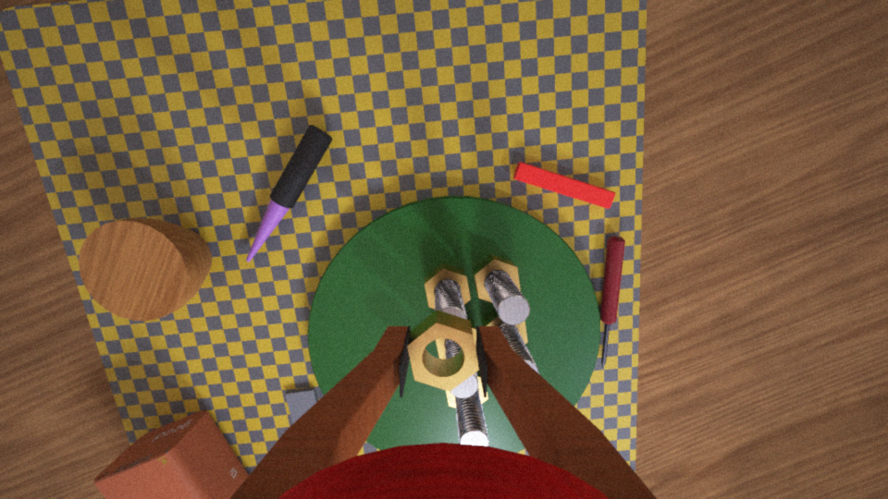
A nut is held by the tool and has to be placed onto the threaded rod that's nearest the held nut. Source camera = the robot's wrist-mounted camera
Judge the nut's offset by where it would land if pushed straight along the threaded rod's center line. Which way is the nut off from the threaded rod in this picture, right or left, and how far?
Left, 4.3 mm
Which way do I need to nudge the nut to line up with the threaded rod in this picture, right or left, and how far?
Right, 4.3 mm
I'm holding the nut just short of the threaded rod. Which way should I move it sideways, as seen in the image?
Right.
